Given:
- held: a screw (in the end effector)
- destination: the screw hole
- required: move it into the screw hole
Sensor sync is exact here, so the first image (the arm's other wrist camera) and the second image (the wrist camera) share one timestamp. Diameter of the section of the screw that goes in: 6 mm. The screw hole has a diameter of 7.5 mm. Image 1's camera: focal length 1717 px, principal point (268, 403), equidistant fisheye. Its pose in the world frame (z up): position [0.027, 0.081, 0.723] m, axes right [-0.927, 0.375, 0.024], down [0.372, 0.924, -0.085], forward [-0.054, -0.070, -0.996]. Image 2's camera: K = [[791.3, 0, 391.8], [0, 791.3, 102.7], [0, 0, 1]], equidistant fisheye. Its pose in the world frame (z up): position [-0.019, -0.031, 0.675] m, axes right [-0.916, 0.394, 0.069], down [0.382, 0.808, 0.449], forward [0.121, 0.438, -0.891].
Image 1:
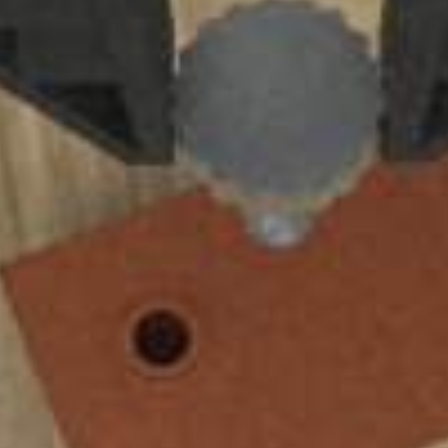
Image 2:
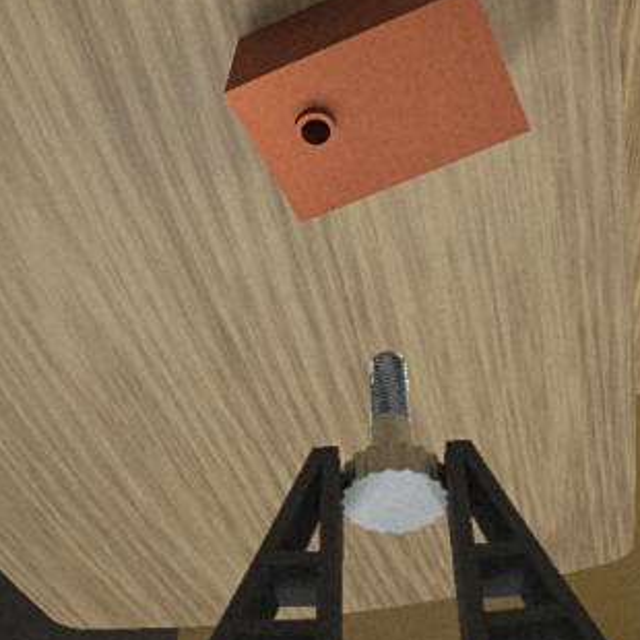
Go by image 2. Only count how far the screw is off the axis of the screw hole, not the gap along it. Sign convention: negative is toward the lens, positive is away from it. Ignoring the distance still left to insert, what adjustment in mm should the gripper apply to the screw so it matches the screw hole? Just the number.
0.9
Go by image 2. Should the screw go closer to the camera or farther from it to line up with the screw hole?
Farther
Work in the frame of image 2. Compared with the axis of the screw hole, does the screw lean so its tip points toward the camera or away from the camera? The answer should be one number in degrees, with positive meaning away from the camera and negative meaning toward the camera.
4.0
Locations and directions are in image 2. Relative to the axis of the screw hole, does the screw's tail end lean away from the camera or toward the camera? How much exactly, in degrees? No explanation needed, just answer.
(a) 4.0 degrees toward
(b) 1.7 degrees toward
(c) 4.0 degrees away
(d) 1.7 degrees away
a
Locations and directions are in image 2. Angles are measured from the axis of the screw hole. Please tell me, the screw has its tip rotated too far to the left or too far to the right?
Too far to the right.
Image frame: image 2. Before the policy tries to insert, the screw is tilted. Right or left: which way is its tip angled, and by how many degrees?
Right, 1.9 degrees
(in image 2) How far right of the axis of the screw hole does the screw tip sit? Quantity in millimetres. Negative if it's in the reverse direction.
12.6
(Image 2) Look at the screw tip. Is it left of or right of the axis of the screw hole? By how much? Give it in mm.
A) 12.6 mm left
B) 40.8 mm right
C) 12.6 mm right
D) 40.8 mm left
C
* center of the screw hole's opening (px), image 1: (161, 338)
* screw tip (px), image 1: (278, 211)
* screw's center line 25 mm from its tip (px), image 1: (278, 114)
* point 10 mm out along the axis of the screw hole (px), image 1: (158, 328)
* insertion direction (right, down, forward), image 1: [-0.02, 0.09, 1.00]
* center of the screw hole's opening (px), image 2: (315, 132)
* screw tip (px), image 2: (387, 363)
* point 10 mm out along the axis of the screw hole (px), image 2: (315, 152)
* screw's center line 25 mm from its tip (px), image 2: (393, 480)
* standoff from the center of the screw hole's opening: 80.3 mm
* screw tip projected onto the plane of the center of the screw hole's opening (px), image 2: (366, 127)
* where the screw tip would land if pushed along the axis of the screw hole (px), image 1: (260, 334)
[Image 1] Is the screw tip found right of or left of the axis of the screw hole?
right
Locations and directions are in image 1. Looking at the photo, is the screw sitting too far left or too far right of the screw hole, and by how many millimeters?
Too far right, 12.6 mm
